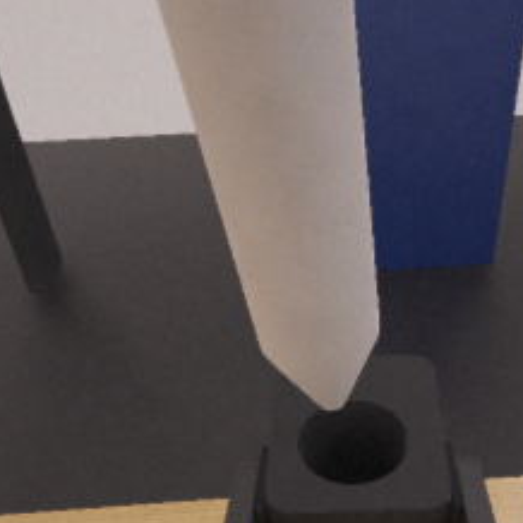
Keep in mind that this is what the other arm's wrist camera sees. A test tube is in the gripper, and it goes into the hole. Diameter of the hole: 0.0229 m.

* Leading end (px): x=332, y=400
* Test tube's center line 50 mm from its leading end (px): x=285, y=155
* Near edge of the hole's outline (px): x=355, y=484
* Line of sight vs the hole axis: 41 degrees
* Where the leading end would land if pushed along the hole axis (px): x=334, y=433

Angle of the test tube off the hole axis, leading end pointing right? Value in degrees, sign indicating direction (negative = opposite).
4

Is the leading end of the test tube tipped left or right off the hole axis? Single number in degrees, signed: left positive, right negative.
-4

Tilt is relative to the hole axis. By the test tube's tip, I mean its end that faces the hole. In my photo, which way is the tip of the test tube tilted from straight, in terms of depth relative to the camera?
Away from the camera

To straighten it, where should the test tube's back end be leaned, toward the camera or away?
It should be leaned away from the camera.
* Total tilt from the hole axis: 6 degrees
